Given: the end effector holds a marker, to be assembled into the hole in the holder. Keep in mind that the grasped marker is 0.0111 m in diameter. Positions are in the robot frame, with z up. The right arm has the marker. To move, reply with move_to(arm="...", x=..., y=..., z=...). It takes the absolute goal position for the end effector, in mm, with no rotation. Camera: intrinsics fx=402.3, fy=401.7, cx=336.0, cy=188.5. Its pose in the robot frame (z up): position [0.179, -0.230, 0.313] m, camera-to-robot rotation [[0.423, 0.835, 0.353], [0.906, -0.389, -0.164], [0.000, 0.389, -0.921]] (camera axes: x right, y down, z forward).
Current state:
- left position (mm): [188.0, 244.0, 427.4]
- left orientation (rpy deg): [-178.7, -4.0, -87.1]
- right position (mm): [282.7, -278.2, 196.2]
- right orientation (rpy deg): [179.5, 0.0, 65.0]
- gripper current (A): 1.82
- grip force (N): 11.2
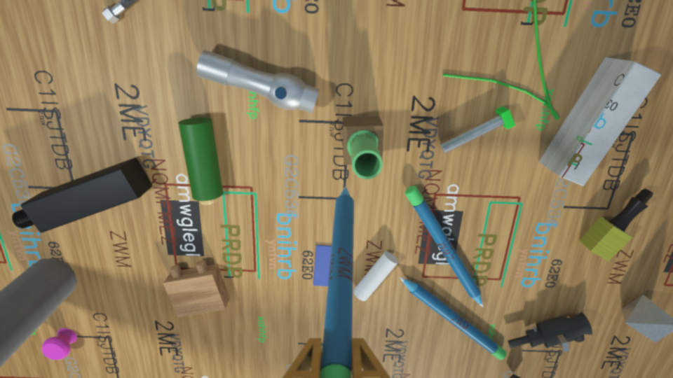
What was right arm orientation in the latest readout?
[179.5, 0.0, 65.0]

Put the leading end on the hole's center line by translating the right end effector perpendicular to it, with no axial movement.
move_to(arm="right", x=277.7, y=-260.6, z=196.2)

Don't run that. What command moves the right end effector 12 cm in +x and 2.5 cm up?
move_to(arm="right", x=402.7, y=-278.2, z=221.2)
